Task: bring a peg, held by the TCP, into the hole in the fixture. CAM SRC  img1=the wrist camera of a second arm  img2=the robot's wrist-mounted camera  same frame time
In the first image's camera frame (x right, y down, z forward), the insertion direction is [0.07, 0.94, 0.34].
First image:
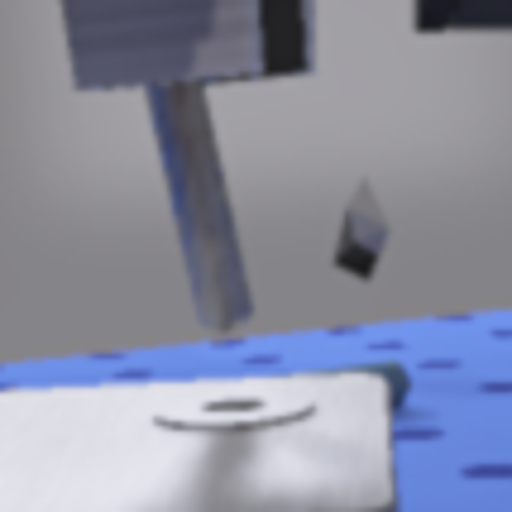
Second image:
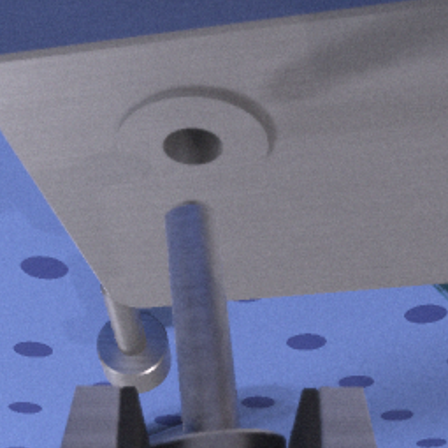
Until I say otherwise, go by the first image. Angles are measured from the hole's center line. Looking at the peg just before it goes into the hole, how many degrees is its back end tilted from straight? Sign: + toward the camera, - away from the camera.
+4°

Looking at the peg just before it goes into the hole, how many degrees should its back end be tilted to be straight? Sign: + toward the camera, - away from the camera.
-4°

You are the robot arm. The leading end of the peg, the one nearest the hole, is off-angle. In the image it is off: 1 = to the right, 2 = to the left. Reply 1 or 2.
1

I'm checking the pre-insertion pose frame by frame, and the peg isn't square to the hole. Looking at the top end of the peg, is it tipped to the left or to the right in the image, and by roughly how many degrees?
To the left, about 9°
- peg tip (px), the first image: (229, 327)
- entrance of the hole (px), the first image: (233, 405)
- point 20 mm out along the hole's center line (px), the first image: (224, 254)
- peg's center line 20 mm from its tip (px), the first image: (194, 175)
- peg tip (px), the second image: (189, 207)
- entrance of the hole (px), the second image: (192, 147)
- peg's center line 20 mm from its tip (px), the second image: (203, 344)
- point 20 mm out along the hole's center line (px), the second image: (189, 267)
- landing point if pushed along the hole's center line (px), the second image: (191, 147)
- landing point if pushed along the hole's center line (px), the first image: (233, 405)
